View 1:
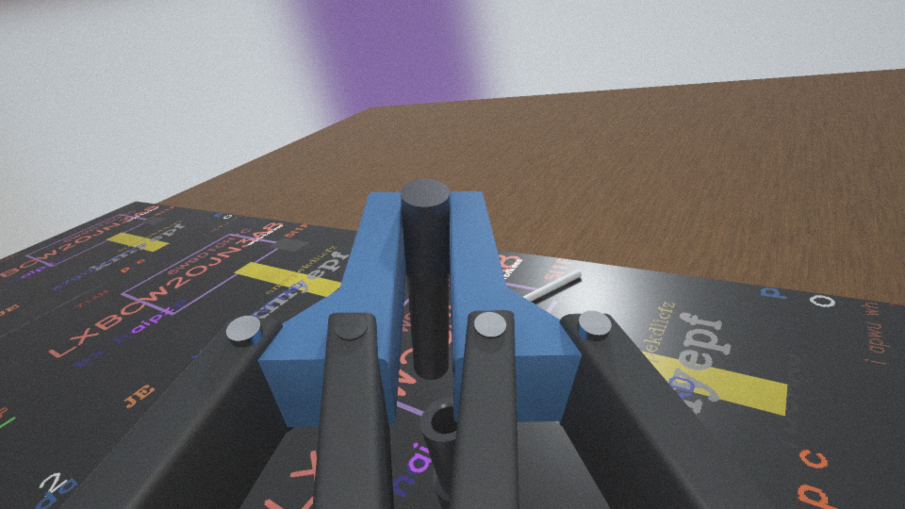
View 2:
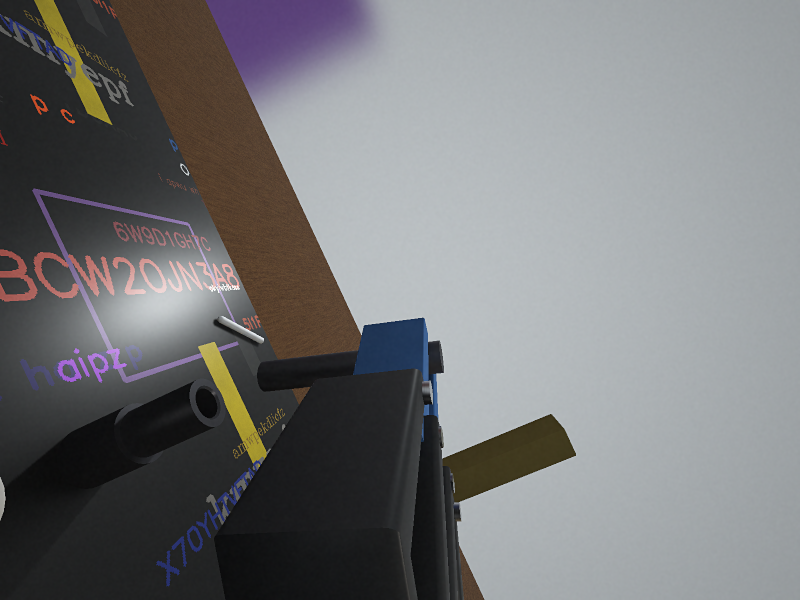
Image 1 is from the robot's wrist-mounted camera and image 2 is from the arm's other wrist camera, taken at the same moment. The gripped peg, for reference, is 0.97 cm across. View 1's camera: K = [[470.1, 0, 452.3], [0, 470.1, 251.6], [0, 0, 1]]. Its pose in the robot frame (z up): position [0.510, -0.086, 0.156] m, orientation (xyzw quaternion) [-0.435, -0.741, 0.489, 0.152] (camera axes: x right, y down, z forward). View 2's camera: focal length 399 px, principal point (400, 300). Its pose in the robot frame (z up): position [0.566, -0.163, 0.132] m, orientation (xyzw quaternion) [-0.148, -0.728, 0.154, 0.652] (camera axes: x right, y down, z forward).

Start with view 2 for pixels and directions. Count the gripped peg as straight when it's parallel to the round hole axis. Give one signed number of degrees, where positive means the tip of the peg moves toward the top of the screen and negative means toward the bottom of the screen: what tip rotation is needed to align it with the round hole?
-17
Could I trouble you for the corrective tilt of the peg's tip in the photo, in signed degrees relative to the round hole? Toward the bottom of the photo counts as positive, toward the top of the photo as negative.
+17°
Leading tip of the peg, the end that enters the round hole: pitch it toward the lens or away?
Toward the lens
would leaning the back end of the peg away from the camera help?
yes
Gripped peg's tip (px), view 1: (431, 364)
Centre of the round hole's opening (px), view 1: (447, 418)
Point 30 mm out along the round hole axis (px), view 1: (424, 340)
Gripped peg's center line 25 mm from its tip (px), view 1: (429, 303)
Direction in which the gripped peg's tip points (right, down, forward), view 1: [-0.01, 0.75, 0.66]
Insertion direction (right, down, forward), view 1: [0.20, 0.86, 0.48]
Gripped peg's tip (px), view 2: (265, 376)
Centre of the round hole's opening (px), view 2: (208, 402)
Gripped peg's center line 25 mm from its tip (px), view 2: (339, 368)
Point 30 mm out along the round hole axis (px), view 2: (288, 365)
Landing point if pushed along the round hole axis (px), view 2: (208, 402)
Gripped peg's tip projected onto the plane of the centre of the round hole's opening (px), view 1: (447, 418)
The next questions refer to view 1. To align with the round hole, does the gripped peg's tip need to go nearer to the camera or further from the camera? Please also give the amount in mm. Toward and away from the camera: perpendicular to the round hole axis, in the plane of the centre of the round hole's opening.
0.0 mm
